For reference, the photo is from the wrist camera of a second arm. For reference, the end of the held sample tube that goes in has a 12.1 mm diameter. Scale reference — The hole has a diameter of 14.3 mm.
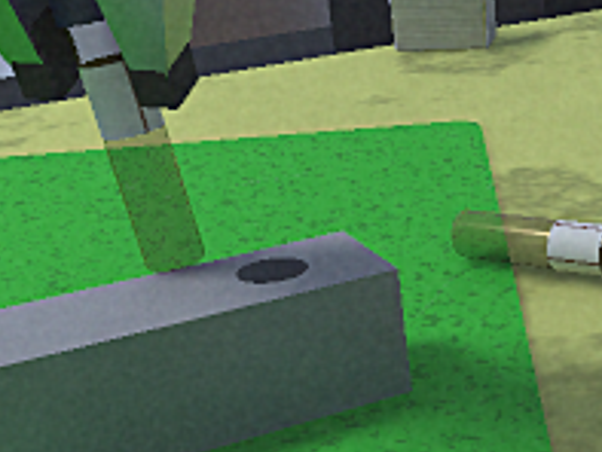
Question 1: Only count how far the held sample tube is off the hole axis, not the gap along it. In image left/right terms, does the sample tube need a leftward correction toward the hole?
No

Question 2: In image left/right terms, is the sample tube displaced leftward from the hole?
Yes

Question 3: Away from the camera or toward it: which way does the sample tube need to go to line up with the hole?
toward

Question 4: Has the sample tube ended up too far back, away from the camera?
Yes

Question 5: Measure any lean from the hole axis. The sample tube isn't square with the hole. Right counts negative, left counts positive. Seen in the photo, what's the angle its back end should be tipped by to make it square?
-7.1°
